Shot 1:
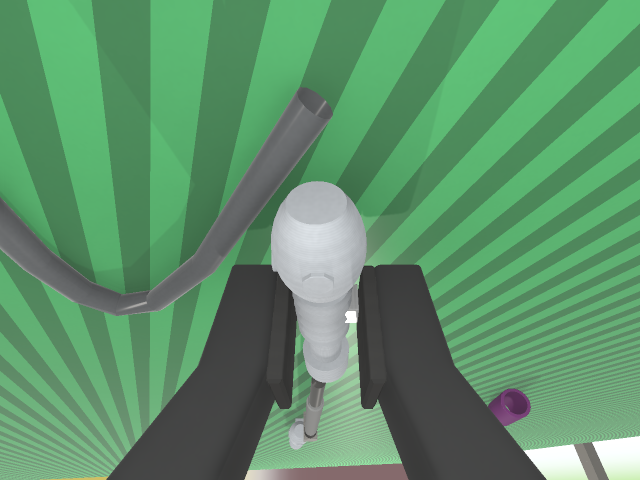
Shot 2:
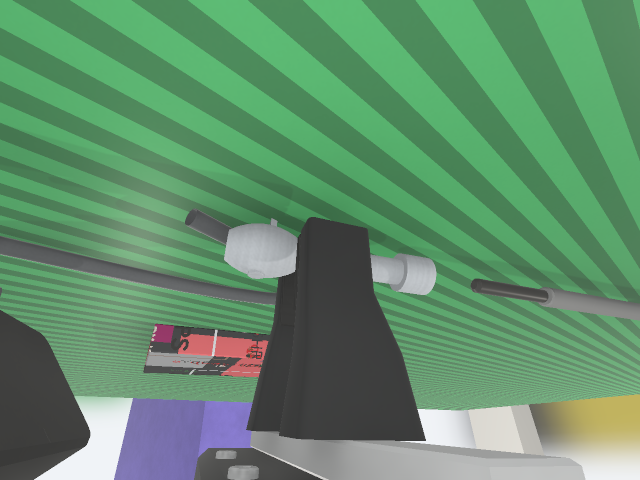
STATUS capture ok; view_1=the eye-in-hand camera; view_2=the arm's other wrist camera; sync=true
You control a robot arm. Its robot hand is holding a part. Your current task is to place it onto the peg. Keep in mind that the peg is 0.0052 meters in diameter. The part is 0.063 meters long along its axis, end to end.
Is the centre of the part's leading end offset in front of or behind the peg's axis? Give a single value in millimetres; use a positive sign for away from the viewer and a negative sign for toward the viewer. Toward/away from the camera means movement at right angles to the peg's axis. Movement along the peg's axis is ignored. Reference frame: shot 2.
-1
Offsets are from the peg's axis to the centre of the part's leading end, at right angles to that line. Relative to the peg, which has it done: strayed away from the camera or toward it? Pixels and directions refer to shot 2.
toward
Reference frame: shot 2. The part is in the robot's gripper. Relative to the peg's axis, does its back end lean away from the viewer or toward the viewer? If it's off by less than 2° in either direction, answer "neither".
Away
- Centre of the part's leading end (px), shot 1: (326, 360)
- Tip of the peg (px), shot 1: (319, 379)
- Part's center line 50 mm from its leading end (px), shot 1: (319, 257)
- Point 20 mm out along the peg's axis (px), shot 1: (322, 361)
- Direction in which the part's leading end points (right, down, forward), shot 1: [0.02, 0.62, 0.78]
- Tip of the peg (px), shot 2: (473, 285)
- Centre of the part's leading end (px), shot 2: (425, 276)
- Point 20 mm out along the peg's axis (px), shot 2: (427, 277)
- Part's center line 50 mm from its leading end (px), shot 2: (273, 252)
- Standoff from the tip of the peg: 22 mm
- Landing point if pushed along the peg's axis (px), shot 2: (476, 284)
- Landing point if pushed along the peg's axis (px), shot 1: (322, 380)
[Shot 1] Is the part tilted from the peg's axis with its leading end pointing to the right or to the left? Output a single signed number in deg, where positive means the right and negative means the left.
5
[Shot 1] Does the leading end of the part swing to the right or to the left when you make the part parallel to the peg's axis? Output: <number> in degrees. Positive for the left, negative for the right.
5
